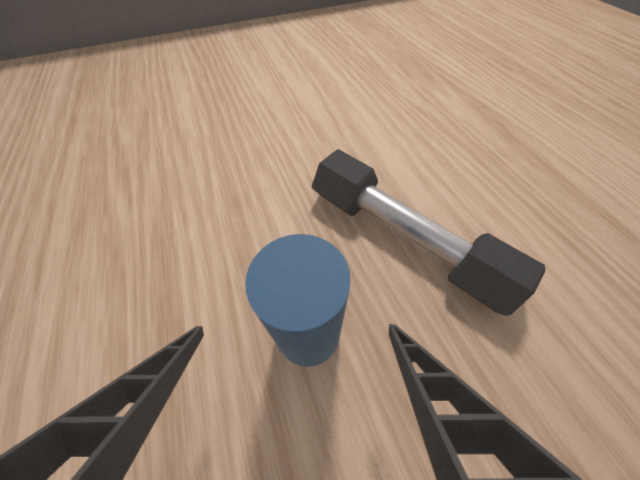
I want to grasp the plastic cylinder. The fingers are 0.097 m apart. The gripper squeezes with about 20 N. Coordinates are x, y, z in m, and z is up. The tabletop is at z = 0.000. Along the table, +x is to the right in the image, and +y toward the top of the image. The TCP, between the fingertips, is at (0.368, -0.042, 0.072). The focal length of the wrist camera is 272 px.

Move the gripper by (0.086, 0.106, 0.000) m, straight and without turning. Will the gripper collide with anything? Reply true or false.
true

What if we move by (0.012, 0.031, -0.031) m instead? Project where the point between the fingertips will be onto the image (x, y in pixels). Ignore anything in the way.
(319, 295)

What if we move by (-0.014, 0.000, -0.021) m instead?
(274, 339)
